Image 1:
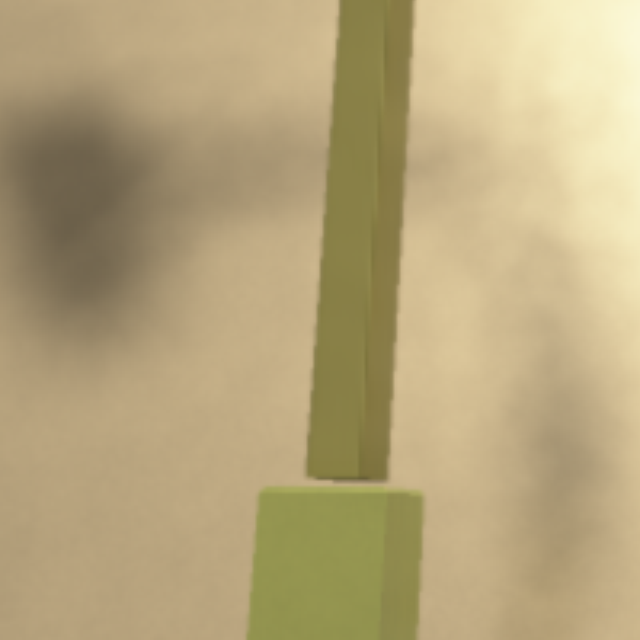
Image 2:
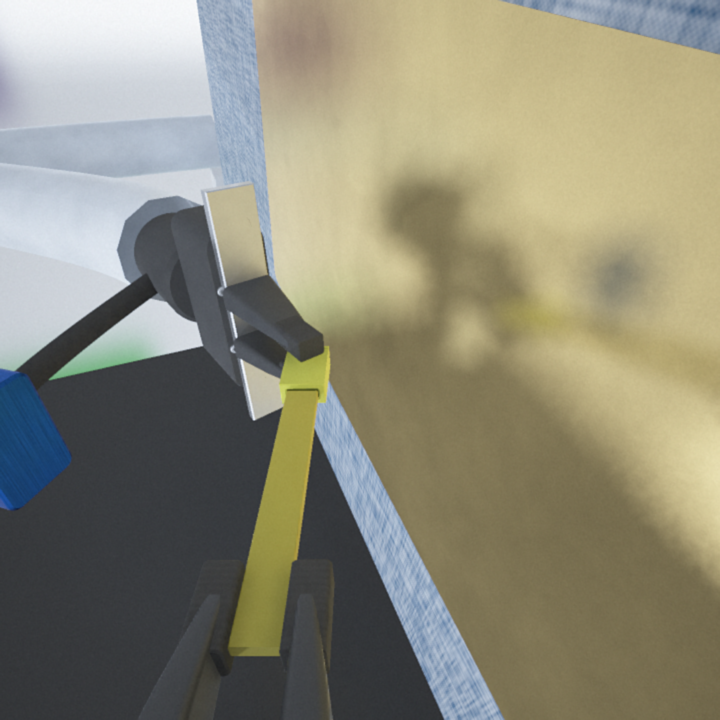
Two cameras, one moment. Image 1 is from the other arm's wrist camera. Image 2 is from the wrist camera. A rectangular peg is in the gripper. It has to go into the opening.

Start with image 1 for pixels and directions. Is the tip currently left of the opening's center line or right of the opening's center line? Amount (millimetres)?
0 mm
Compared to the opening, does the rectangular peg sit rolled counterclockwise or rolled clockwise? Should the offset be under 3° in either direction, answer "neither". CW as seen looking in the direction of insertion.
neither
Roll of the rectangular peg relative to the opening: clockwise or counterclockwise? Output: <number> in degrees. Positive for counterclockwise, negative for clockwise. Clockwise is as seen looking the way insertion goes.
0
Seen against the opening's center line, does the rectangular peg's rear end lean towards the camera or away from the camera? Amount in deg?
0°
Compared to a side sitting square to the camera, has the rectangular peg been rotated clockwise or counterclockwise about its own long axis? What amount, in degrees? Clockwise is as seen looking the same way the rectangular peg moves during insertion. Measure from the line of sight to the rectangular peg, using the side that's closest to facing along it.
clockwise, 12°
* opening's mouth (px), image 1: [347, 488]
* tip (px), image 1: [348, 479]
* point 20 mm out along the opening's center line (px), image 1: [362, 254]
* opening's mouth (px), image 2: [302, 394]
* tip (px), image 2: [302, 395]
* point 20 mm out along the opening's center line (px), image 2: [296, 428]
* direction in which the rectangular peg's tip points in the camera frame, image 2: [0.01, -0.56, 0.83]
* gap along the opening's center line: 1 mm
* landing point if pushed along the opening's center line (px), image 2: [302, 394]
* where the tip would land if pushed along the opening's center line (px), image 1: [347, 488]
